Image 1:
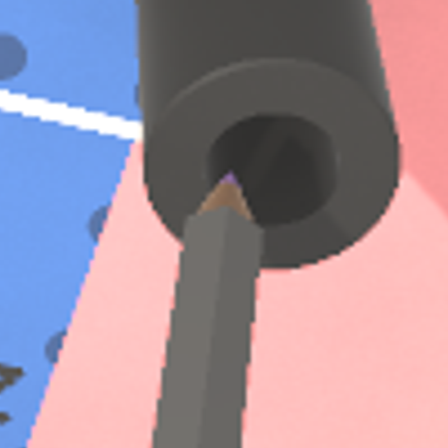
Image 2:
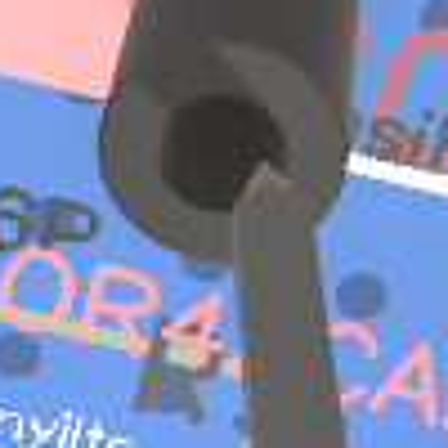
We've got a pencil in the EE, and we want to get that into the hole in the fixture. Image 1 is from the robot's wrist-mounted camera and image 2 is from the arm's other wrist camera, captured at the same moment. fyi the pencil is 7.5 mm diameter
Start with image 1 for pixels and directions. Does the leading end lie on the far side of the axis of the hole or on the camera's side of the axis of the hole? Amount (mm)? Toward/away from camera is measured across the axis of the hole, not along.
Camera's side, 1 mm
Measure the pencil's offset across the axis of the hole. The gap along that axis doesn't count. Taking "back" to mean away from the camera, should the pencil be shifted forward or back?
back
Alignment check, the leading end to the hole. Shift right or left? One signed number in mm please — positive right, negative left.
4
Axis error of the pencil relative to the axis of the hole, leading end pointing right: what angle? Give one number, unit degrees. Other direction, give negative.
8
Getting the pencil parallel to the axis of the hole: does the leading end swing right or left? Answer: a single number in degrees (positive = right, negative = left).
-8
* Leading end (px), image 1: (229, 177)
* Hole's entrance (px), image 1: (272, 170)
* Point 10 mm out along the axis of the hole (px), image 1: (281, 240)
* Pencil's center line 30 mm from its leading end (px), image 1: (200, 409)
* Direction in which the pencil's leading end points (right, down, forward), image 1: [0.13, -0.43, 0.89]
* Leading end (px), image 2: (263, 164)
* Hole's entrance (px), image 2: (222, 154)
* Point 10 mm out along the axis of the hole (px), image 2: (212, 214)
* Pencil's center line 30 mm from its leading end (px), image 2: (287, 365)
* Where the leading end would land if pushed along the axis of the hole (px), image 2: (265, 156)
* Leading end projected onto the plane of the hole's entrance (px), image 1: (228, 167)
